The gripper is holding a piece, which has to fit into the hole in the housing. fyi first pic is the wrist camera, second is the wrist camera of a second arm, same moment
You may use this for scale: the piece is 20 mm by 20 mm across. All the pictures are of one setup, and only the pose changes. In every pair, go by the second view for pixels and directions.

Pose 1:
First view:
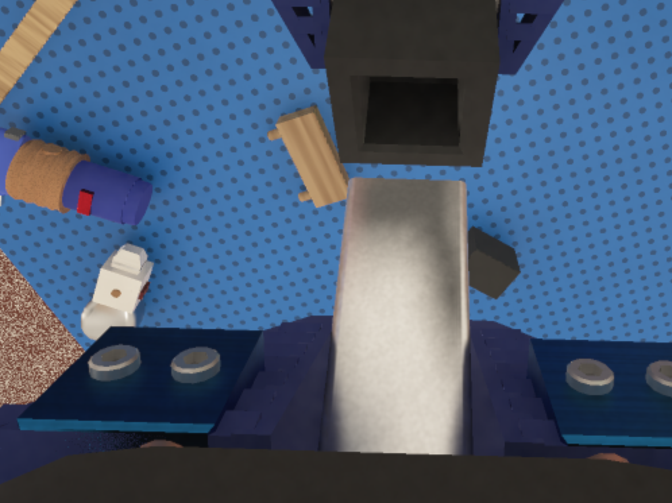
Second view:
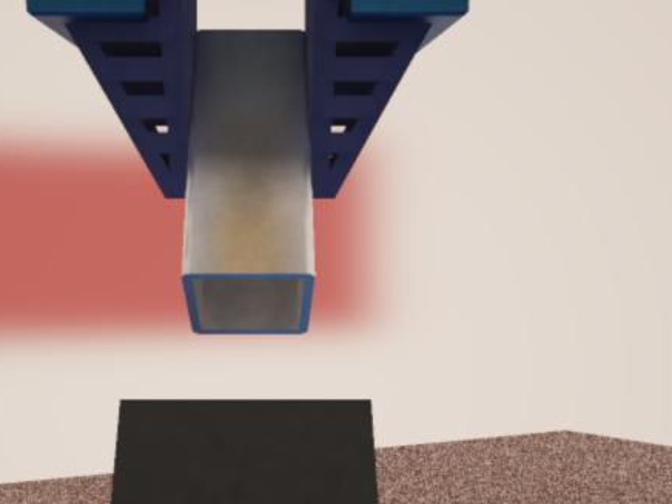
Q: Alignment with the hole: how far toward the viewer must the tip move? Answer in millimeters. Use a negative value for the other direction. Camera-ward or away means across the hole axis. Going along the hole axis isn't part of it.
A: 0
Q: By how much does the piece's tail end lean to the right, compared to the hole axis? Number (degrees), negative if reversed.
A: 0
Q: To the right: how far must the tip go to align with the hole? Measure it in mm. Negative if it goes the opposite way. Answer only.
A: 0
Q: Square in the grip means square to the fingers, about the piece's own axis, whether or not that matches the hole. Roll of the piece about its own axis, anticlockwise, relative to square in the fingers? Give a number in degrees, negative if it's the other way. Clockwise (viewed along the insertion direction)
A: 0
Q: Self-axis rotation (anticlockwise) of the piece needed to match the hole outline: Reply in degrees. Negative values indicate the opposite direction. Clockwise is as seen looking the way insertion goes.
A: 0
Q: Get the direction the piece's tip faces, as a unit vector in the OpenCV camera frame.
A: [0.00, 0.92, -0.40]
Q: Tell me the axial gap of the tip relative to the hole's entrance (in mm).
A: 22 mm

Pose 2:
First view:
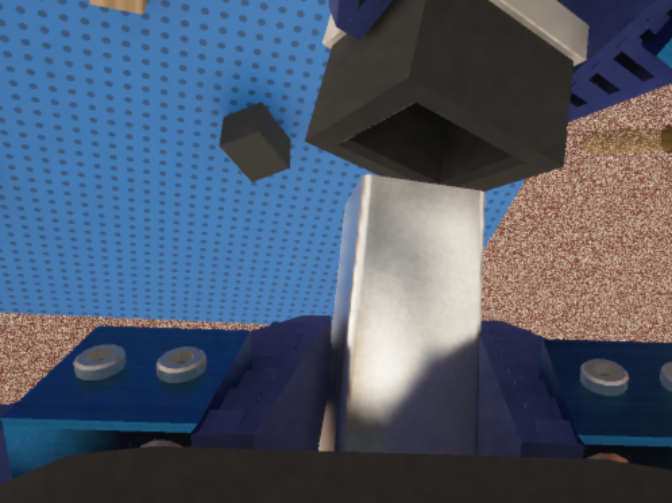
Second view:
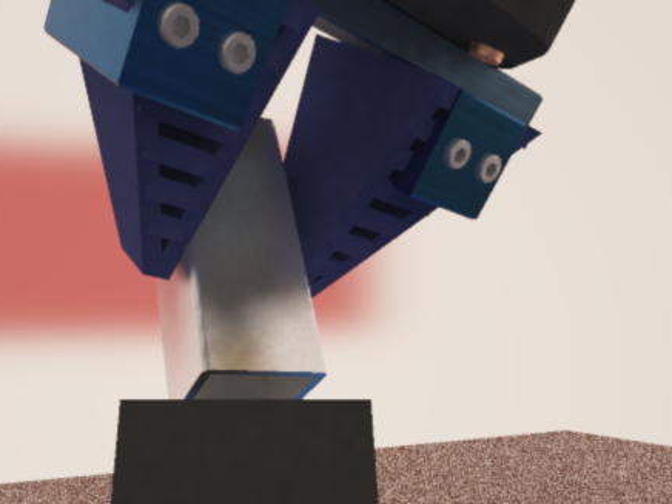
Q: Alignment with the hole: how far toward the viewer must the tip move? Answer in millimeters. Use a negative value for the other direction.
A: 3
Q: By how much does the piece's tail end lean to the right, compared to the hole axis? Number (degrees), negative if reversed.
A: -9
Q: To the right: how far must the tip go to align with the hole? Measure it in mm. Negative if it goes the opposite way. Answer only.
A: 0
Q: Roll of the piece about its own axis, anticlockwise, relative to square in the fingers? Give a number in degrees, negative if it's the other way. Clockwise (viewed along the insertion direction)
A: -15
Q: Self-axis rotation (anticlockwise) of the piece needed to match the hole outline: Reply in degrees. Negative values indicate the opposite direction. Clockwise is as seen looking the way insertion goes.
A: -21
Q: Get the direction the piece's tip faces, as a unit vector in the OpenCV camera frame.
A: [0.15, 0.90, -0.41]
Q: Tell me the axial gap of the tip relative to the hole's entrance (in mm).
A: 8 mm

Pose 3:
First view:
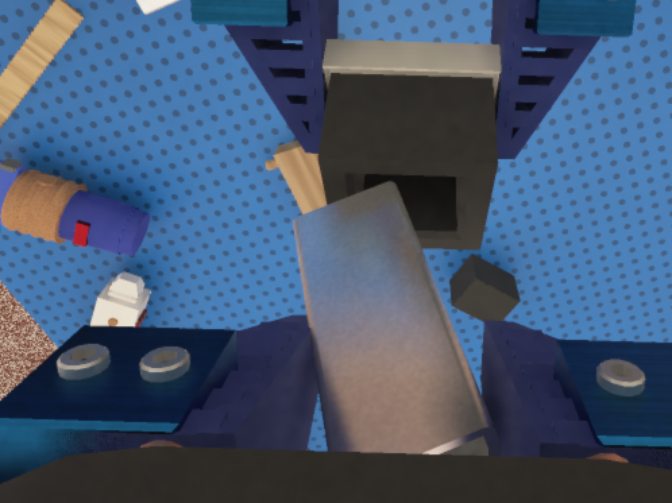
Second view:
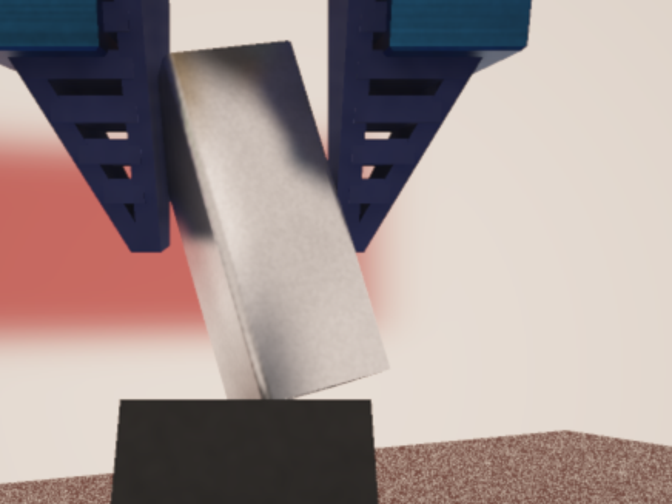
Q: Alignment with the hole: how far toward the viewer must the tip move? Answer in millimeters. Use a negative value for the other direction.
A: 0
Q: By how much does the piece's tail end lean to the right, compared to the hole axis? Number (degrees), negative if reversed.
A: -16
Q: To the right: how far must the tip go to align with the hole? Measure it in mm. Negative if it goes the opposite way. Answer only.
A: -9
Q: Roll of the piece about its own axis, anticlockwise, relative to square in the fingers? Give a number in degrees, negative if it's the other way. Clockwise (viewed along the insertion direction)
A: 17
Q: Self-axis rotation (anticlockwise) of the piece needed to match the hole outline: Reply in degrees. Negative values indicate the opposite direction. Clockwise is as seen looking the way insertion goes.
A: -14
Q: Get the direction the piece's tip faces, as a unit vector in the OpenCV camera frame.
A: [0.28, 0.96, -0.07]
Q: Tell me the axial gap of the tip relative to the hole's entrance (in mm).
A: 7 mm

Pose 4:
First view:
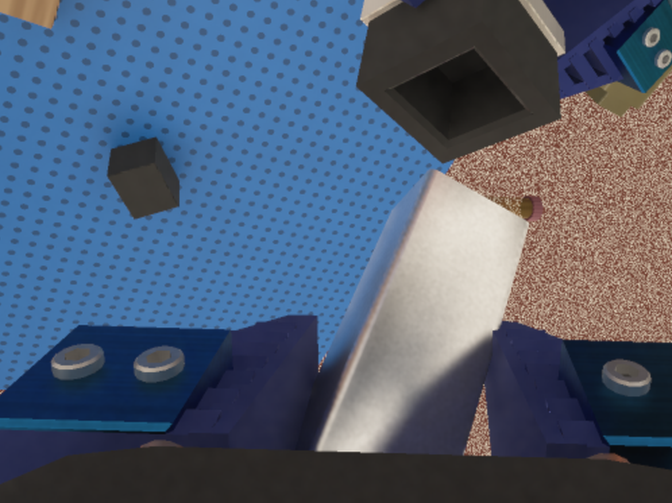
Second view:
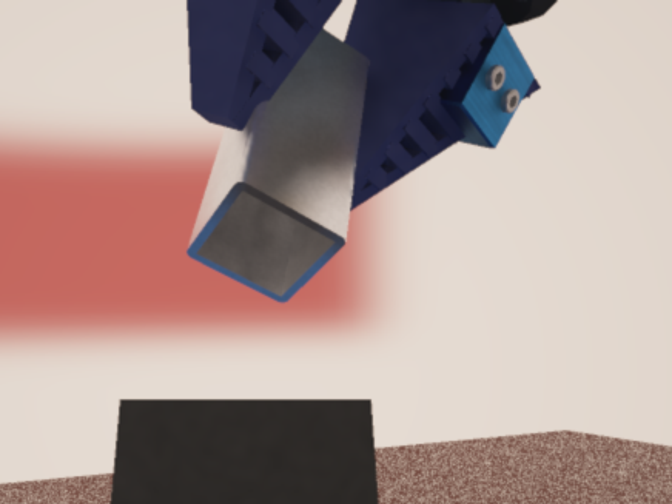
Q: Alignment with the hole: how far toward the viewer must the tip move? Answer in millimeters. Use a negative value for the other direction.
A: -3
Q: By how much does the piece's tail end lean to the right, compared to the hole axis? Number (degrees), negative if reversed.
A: 9
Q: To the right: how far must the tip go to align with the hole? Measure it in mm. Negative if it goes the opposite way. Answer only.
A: -2
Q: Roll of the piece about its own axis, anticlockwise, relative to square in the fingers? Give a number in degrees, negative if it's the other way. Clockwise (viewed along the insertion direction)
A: -23
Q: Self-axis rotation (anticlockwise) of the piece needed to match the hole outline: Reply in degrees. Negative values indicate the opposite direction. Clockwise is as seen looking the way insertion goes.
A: -29
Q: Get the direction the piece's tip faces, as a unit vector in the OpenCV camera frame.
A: [-0.16, 0.81, -0.56]
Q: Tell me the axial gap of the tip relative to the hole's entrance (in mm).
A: 31 mm
